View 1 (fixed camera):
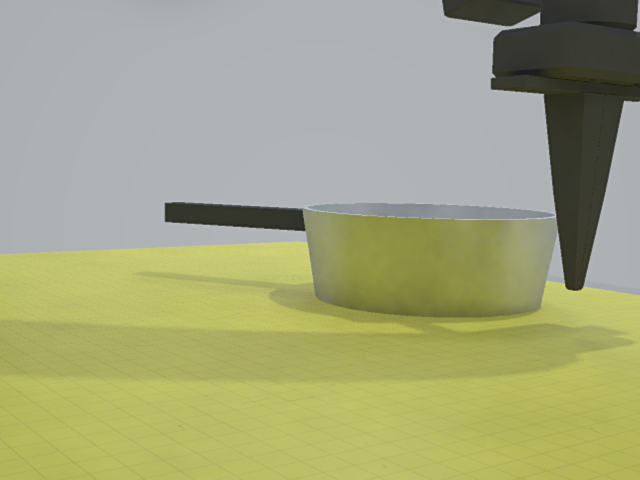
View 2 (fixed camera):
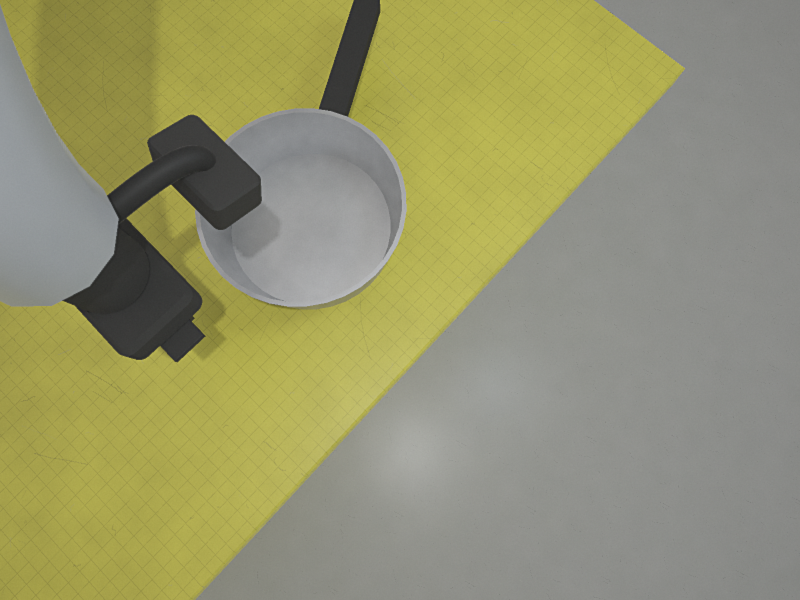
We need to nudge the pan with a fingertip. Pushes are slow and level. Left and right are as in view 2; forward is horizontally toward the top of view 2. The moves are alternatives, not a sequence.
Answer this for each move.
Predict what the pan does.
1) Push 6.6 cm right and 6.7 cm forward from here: It slides along with almost no turn.
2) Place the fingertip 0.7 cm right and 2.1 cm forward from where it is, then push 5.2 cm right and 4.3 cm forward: It slides along with almost no turn.
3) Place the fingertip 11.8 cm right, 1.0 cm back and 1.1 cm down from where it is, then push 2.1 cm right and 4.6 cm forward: It slides, and turns counterclockwise by about 20° (seen from above).
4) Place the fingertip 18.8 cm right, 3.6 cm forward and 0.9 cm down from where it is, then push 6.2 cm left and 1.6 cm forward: It slides, and turns clockwise by about 15° (seen from above).
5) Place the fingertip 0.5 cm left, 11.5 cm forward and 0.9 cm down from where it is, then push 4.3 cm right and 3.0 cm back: It slides, and turns counterclockwise by about 10° (seen from above).
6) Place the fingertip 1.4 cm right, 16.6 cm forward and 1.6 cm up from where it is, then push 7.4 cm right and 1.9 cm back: It slides, and turns clockwise by about 20° (seen from above).
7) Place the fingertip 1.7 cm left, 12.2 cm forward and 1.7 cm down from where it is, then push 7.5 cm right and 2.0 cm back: It slides along with almost no turn.
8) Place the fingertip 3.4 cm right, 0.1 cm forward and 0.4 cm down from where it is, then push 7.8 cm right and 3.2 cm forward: It slides, and turns counterclockwise by about 30° (seen from above).
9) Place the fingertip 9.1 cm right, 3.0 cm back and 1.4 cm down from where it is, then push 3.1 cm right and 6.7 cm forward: It slides, and turns counterclockwise by about 15° (seen from above).
